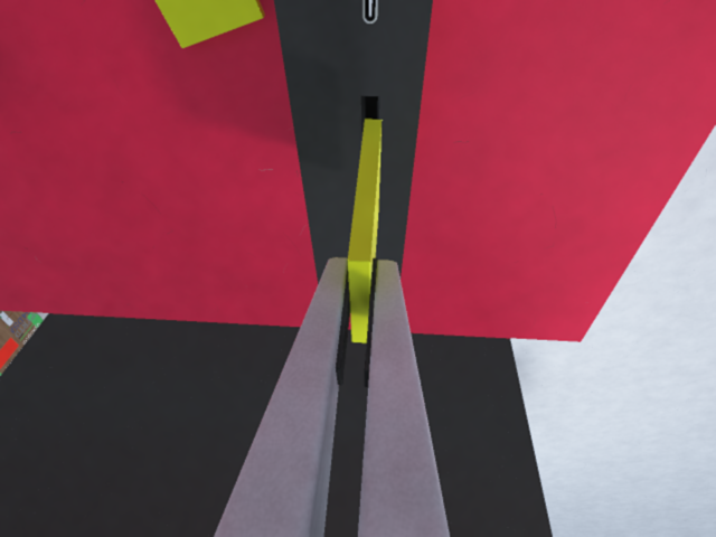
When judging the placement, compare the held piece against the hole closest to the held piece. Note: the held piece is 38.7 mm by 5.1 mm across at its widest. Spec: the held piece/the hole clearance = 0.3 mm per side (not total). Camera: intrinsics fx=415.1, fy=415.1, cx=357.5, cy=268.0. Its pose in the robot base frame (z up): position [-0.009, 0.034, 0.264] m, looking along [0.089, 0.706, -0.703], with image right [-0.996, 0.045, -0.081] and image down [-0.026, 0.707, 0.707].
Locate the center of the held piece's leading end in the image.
(372, 170)
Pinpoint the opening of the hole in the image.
(368, 147)
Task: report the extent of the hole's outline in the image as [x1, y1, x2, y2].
[360, 96, 377, 188]
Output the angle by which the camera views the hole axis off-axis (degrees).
36
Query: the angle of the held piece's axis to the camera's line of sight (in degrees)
39
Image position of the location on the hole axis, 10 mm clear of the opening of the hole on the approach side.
(367, 164)
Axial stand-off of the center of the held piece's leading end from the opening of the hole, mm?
15.9 mm
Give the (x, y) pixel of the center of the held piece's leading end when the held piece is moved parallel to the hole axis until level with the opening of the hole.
(375, 141)
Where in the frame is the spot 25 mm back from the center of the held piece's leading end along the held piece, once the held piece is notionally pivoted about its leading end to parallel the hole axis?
(367, 223)
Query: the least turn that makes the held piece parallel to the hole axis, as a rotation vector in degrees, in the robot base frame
[0, 0, 0]
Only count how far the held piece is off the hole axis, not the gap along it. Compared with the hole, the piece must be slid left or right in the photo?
Left
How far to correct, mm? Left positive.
2.0 mm
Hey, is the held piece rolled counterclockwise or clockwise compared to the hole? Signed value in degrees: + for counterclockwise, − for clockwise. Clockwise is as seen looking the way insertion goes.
0
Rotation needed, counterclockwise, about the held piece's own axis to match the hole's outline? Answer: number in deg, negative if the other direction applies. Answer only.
0
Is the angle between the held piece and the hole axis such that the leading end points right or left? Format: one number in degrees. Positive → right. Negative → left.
0
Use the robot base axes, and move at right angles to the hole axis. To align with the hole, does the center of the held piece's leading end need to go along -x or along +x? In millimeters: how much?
2.3 mm +x
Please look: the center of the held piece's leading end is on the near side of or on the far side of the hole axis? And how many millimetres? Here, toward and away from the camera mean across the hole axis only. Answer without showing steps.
2.6 mm to the near side
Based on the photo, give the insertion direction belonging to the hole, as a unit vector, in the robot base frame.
[-0.01, -0.13, -0.99]
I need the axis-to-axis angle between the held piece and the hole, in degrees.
0
